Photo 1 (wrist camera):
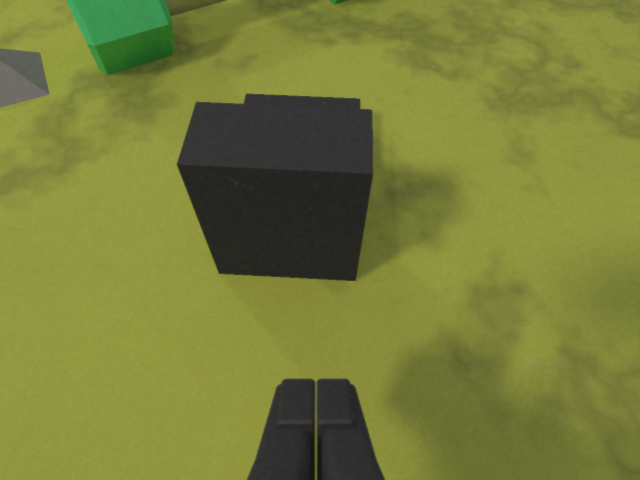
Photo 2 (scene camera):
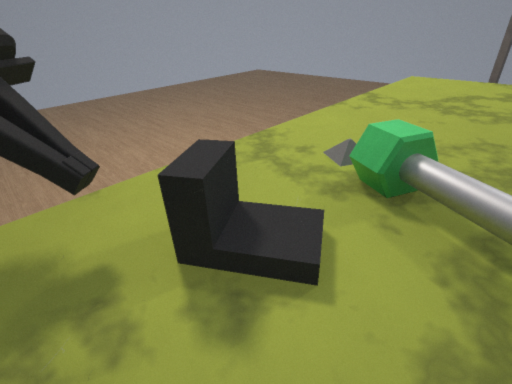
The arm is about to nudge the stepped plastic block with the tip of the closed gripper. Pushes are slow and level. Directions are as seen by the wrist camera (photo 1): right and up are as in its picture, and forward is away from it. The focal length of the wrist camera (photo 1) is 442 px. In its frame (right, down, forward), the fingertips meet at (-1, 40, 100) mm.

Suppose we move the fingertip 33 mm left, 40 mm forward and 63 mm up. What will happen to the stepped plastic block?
It slides, and turns clockwise by about 20° (seen from above).

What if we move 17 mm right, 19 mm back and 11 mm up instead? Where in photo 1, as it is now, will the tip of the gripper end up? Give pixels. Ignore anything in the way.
(408, 393)

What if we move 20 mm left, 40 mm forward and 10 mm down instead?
(253, 398)
